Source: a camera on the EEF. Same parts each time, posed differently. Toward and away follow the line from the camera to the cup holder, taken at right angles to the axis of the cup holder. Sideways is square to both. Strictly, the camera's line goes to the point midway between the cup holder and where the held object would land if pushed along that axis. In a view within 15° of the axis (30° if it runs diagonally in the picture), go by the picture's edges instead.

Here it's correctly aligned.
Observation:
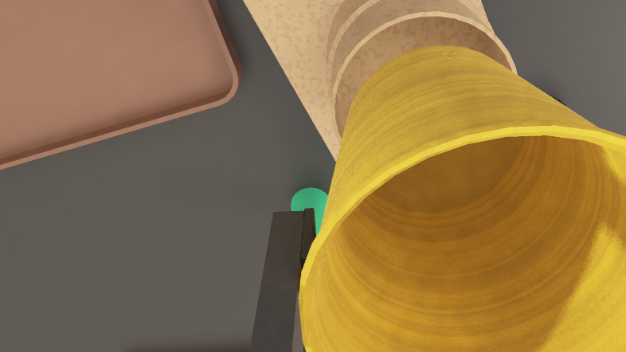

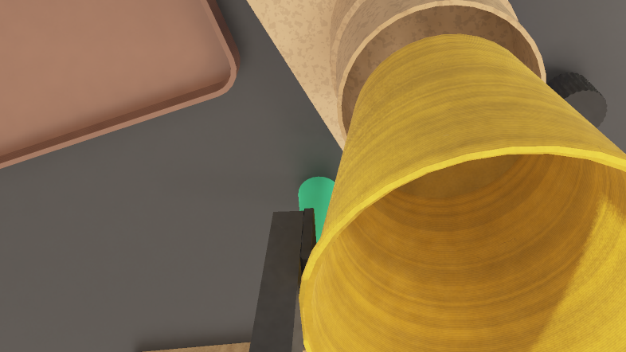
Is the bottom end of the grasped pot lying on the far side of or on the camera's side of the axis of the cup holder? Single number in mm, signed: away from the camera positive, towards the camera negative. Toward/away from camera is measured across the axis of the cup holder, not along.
+2.9
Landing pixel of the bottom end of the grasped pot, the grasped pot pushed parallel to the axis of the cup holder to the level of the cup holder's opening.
[440, 115]
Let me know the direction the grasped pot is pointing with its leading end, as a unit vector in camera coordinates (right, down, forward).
[0.03, -0.58, 0.81]
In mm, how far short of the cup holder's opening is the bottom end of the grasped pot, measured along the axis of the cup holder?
5.9 mm

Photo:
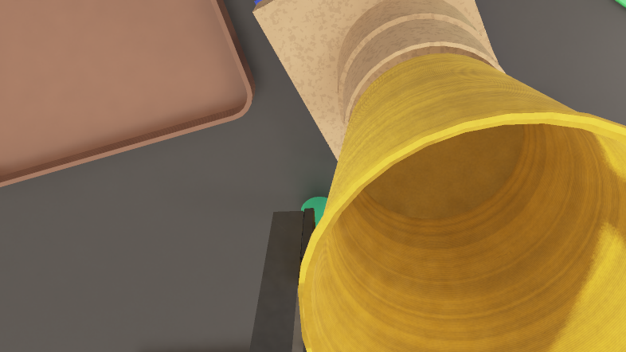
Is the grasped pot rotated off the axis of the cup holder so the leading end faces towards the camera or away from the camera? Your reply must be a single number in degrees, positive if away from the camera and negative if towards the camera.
+3
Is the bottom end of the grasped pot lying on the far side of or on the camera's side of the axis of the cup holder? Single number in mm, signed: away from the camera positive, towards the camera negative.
-10.1
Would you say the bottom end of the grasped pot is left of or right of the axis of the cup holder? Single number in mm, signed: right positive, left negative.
-0.3
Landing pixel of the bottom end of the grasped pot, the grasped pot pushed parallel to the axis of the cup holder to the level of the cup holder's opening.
[421, 105]
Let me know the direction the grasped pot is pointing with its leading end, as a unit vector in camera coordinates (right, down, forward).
[0.00, -0.48, 0.88]
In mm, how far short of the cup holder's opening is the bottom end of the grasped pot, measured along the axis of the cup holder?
30.7 mm

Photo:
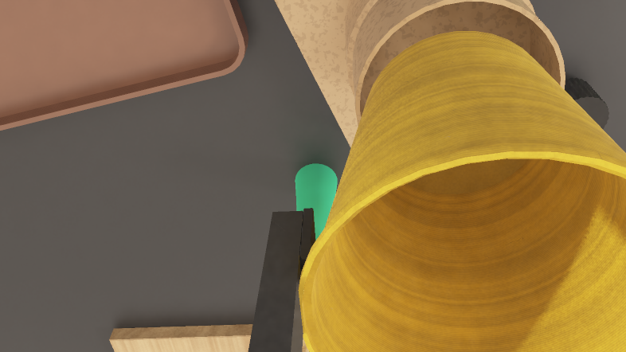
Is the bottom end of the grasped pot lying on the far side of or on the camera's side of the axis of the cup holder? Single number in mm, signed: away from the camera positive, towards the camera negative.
+1.6
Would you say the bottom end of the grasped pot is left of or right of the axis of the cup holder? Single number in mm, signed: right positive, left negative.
-2.8
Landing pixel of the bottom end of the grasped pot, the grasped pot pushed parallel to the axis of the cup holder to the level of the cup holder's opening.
[451, 110]
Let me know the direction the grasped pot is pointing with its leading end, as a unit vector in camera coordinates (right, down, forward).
[0.08, -0.60, 0.80]
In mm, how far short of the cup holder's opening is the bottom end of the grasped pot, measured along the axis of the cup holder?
6.9 mm

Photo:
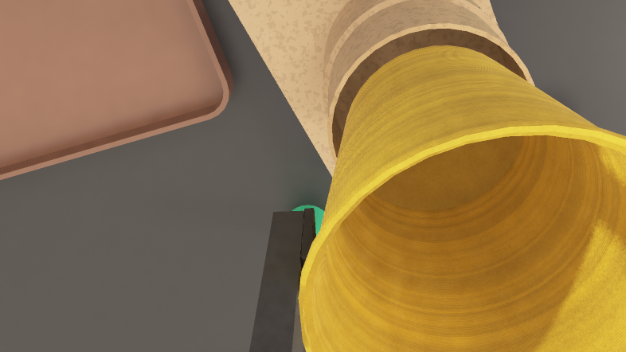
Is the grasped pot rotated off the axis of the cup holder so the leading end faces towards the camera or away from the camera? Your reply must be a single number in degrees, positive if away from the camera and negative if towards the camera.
0
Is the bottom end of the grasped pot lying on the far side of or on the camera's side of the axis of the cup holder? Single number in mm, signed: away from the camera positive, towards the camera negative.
+1.9
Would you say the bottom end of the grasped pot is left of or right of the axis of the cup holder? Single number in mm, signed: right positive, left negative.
+0.2
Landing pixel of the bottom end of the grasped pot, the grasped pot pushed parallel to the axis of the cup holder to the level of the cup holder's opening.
[434, 135]
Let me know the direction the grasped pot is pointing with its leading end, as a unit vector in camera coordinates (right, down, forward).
[0.00, -0.52, 0.85]
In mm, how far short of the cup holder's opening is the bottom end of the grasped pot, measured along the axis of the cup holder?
0.2 mm

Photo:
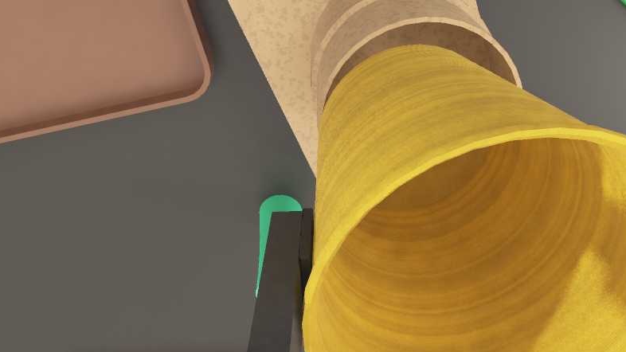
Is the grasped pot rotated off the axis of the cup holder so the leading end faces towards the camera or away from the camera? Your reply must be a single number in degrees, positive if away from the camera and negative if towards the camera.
-2
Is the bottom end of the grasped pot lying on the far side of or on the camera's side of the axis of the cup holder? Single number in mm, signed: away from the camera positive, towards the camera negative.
+0.2
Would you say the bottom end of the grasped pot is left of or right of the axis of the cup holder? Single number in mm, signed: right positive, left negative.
-4.7
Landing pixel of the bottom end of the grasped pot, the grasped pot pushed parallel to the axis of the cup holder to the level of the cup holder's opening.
[406, 128]
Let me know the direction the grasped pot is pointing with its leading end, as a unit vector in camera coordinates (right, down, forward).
[-0.12, -0.53, 0.84]
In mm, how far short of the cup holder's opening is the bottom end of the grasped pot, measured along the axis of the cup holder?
4.2 mm
